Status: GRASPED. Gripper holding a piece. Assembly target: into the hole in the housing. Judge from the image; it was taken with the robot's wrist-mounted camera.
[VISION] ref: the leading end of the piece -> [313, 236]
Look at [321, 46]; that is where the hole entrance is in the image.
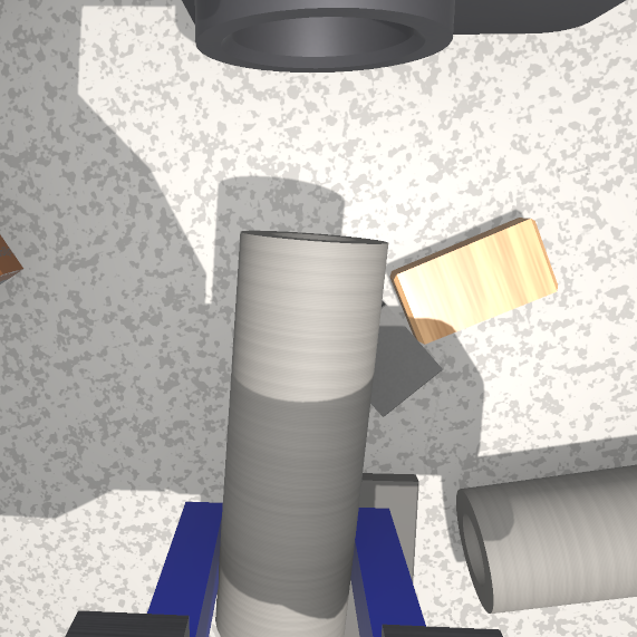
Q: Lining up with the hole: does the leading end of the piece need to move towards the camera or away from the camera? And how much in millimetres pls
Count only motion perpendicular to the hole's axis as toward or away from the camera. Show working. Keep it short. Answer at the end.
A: Tip at [313, 236], hole at [321, 46]
Gap along the axis ≈ 37.1 mm
Pushed straight in, it lands at [317, 56]
Its miss has a component of 10.1 px away from the camera
Scale that way ≈ 1.19 px/mm
Offset = 10.1 / 1.19 = 8.5 mm
So: towards, 8.5 mm
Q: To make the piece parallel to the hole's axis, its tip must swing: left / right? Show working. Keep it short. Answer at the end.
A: Tip at [313, 236]
50 mm back along its center line: [294, 449]
If it were straight, that would be at [308, 449]
The difference has a component of 13.8 px left
At about 4.24 px/mm, that's 13.8 / 4.24 = 3.3 mm
Its tail end leans asin(3.3 / 50) = 4° that way, so its tip points right
So: left
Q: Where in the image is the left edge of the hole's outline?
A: [232, 48]
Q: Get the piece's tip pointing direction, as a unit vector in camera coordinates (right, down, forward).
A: [0.07, -0.98, -0.20]
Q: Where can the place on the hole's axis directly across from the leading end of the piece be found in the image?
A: [316, 239]
